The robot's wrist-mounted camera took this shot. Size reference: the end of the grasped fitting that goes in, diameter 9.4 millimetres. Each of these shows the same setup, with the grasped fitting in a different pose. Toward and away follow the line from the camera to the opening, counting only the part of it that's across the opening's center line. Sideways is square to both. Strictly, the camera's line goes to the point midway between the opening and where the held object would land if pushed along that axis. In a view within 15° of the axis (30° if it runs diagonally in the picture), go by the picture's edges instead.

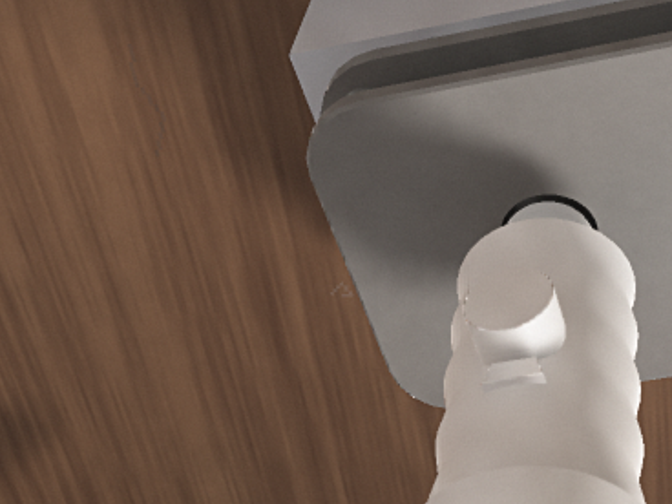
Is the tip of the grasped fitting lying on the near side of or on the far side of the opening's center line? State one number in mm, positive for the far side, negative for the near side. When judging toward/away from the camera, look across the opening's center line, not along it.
0.2

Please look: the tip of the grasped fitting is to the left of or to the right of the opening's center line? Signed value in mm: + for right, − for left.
-0.1

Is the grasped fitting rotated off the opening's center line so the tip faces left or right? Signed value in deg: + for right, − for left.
0
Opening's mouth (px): (549, 233)

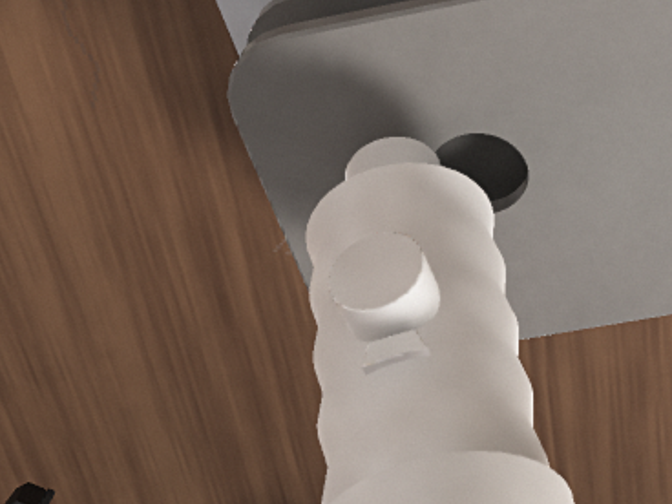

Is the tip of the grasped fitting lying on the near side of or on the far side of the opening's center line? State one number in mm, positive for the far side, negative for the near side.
-1.1

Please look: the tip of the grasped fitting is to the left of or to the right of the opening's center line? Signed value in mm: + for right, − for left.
-8.5

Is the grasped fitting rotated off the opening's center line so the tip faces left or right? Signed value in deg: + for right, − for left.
-14
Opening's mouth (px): (478, 174)

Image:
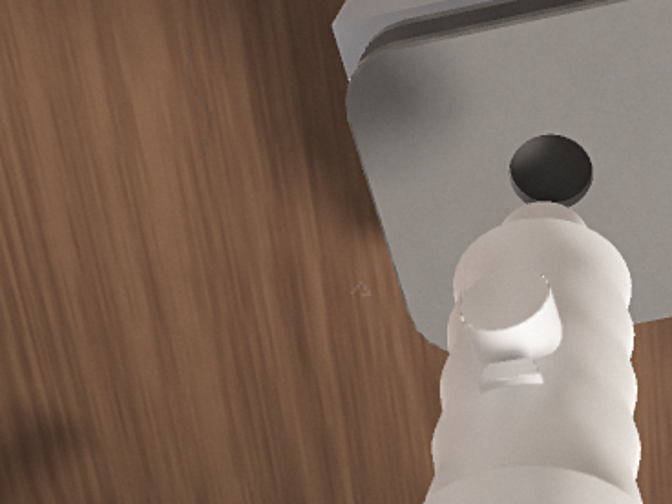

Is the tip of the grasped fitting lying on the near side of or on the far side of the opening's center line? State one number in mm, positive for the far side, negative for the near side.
-2.8

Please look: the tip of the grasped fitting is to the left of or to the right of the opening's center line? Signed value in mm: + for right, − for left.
-0.4

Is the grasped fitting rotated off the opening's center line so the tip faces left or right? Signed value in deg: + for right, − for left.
0
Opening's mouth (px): (550, 173)

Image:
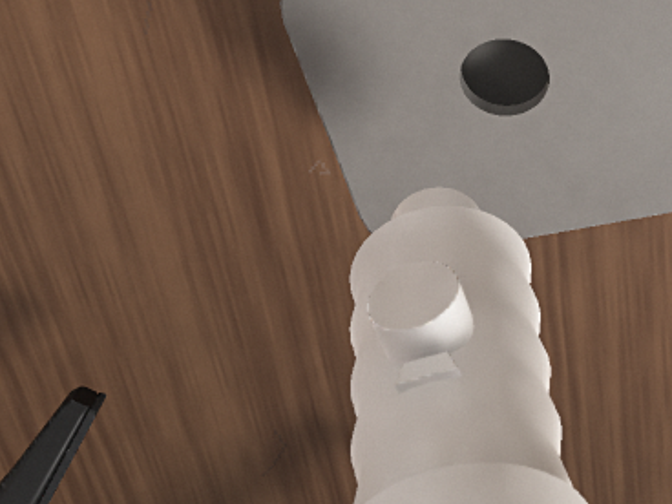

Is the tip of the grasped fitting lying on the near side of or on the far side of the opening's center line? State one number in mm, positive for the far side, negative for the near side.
6.7

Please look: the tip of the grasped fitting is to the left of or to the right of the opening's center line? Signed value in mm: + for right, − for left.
-5.3

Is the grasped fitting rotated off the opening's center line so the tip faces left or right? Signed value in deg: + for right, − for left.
-9
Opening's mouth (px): (504, 78)

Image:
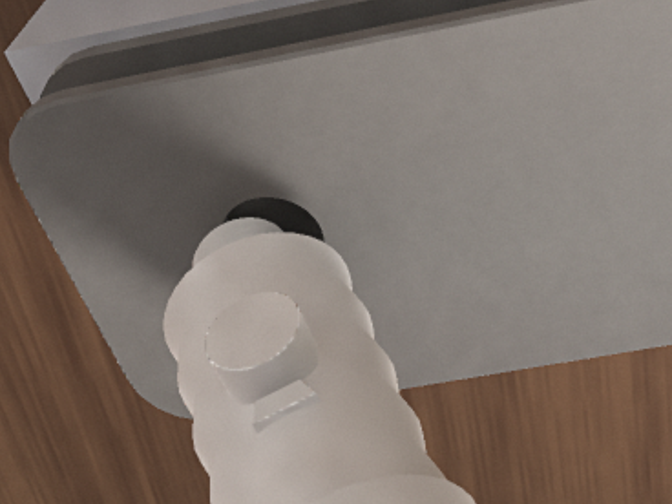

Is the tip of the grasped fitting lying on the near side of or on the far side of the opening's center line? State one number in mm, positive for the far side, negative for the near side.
1.4

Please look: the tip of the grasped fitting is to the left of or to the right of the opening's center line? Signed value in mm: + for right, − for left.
-2.5

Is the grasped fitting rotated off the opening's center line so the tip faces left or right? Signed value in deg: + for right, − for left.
-24
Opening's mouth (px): (272, 238)
